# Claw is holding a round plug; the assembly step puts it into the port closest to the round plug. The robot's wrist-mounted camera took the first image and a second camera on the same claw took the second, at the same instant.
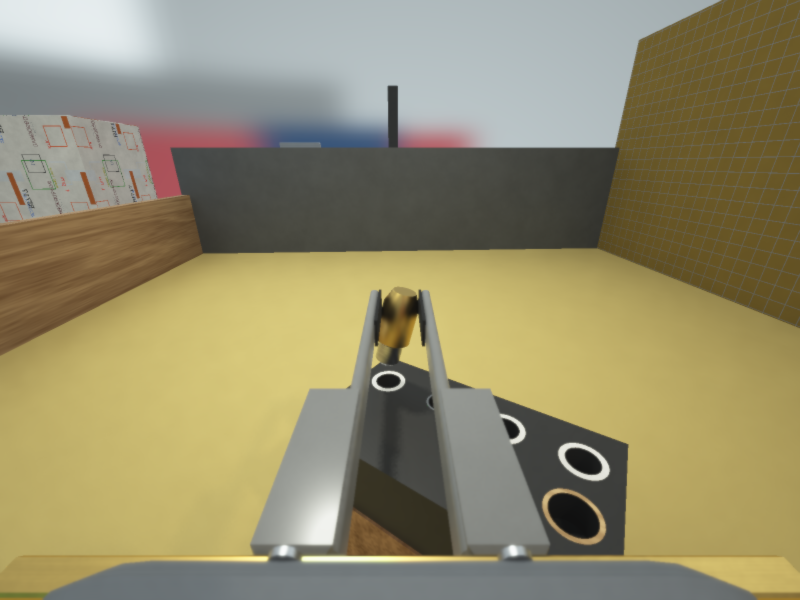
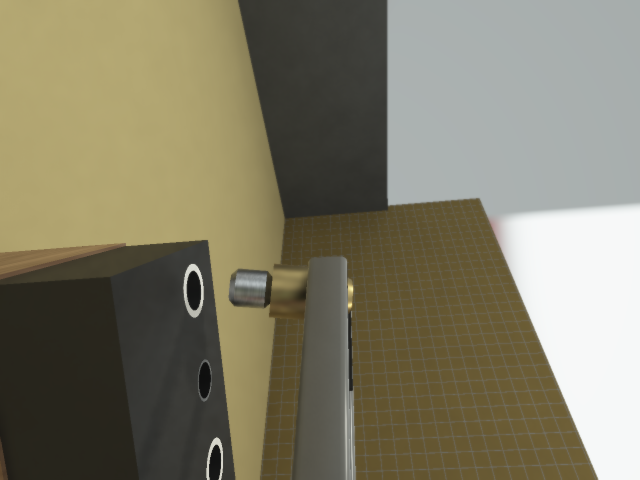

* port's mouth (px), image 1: (388, 380)
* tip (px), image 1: (386, 360)
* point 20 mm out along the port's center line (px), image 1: (387, 349)
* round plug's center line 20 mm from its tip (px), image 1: (395, 328)
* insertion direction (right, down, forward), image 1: [0.00, 0.92, 0.38]
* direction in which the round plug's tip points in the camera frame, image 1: [-0.24, 0.91, 0.35]
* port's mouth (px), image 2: (194, 290)
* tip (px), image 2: (230, 286)
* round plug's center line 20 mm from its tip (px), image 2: (288, 291)
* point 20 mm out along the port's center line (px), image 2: (250, 286)
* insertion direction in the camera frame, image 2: [-0.99, 0.08, 0.08]
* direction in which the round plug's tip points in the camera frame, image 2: [-0.99, -0.09, -0.09]
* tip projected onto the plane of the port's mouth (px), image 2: (193, 289)
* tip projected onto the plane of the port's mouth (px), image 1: (387, 381)
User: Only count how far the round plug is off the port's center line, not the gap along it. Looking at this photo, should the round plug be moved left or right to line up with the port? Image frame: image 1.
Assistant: It should be moved right.
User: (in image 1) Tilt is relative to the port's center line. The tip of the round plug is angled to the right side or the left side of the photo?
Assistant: It is angled to the left side.
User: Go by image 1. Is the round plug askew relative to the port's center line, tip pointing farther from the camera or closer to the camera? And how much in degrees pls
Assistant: 0°
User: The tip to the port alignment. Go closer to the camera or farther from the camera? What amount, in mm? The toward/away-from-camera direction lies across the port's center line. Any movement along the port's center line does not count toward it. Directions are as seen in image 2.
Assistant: 0.8 mm farther
